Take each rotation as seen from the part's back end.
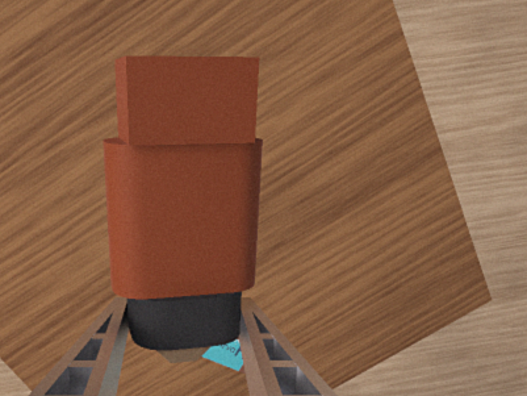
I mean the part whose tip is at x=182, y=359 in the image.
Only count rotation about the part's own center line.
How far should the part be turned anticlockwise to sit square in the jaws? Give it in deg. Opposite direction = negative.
-12
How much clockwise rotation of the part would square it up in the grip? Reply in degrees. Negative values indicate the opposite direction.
12
